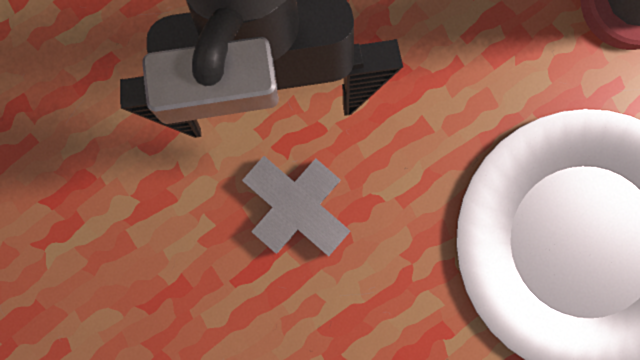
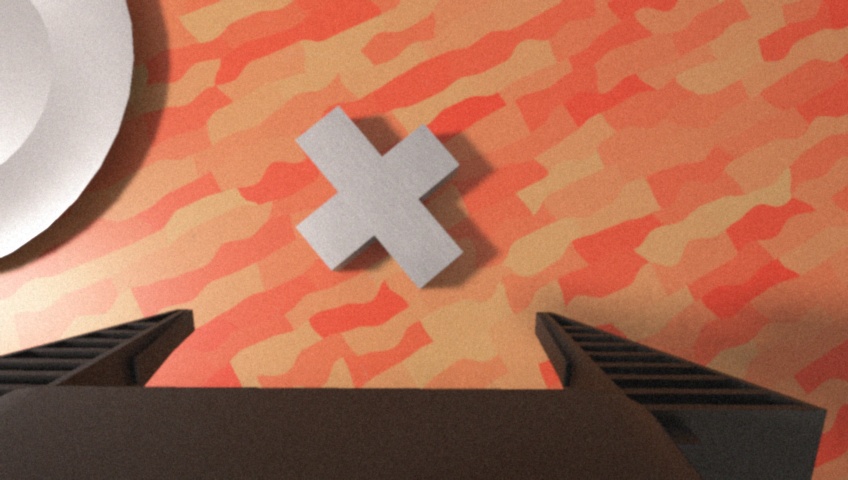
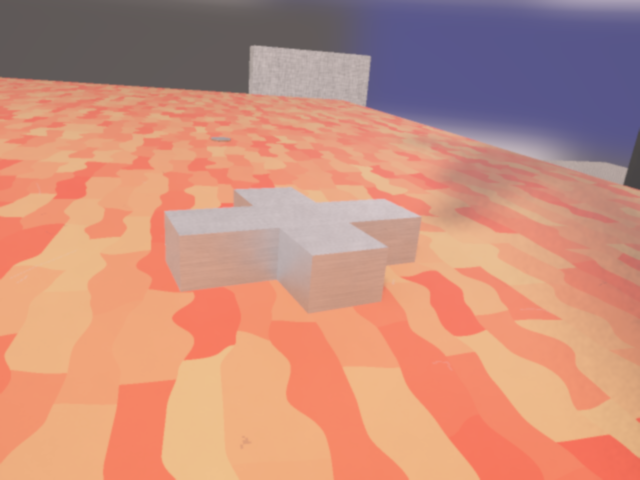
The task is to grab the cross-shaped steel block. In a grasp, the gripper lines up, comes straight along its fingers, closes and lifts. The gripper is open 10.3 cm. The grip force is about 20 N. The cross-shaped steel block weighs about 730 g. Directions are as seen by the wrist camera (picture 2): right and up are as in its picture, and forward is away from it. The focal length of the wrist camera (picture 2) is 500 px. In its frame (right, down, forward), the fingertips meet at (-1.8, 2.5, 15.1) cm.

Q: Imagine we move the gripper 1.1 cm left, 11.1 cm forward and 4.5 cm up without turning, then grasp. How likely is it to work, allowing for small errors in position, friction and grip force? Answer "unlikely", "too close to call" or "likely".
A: likely
